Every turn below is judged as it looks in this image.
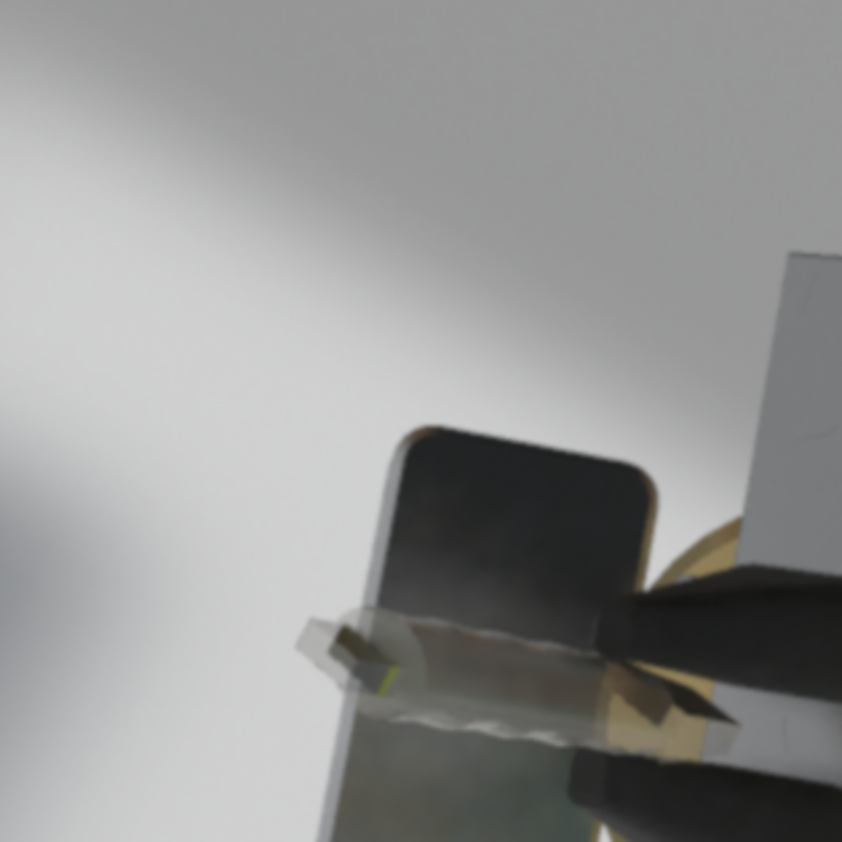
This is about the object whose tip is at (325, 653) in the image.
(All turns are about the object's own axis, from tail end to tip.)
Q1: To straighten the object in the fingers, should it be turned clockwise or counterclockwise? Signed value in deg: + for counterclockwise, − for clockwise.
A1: 24

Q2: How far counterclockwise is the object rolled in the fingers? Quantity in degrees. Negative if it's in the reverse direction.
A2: -24
